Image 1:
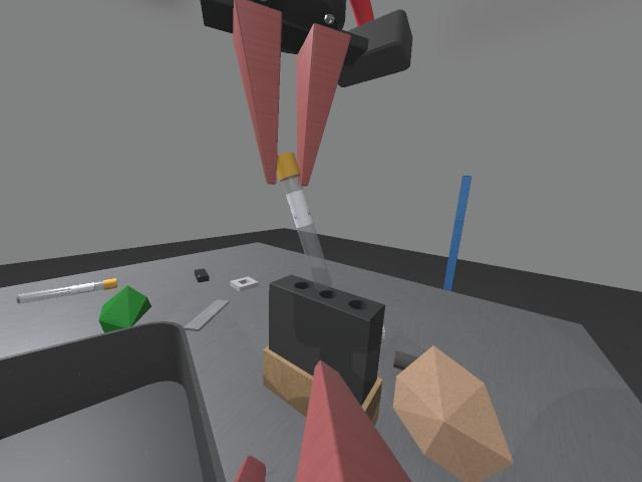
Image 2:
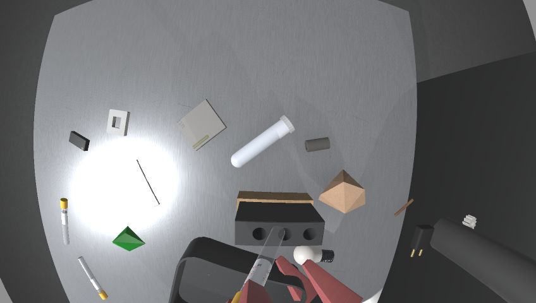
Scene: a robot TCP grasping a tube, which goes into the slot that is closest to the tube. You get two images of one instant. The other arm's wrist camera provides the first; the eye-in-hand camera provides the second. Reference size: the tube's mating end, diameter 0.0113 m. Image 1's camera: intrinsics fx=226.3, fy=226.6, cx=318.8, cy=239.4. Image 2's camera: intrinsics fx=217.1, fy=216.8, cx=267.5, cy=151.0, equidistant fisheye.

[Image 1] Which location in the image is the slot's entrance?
[328, 294]

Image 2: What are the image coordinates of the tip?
[278, 231]

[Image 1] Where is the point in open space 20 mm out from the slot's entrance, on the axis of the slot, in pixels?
[330, 264]

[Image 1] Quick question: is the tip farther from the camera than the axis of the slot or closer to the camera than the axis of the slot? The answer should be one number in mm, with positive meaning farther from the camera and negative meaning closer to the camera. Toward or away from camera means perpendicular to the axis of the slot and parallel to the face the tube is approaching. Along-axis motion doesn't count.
+6.5

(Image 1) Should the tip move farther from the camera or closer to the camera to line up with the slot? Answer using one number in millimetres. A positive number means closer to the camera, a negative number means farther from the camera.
+6.5

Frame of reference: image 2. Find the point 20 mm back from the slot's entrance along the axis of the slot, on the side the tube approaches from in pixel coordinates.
[288, 245]

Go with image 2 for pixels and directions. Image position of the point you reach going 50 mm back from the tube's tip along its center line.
[260, 271]

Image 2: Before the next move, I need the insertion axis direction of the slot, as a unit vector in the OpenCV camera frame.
[-0.05, -0.08, 1.00]

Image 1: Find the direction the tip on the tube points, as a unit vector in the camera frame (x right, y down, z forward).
[0.29, 0.95, 0.14]

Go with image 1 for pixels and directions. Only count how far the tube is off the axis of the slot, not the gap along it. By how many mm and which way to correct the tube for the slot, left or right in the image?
2.9 mm right

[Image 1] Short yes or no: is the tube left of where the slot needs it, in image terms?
Yes

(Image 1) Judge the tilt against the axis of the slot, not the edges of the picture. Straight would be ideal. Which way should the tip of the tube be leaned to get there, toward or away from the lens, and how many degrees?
Away from the lens, 2°

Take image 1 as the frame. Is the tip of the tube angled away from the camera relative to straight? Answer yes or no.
no

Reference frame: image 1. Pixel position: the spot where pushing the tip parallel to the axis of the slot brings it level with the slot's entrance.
[324, 289]

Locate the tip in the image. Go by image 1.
[324, 287]

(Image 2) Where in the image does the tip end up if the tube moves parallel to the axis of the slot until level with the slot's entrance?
[278, 230]

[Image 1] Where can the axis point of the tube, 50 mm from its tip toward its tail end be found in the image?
[301, 214]

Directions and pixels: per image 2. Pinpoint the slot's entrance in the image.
[285, 234]

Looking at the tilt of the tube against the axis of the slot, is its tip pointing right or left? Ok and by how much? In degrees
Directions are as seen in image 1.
Right, 20 deg

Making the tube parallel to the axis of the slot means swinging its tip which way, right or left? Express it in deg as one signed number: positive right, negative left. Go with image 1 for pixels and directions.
-20

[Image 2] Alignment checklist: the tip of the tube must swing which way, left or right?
left

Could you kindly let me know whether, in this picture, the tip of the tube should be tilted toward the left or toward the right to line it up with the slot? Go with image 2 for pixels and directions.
The tip should be tilted toward the left.
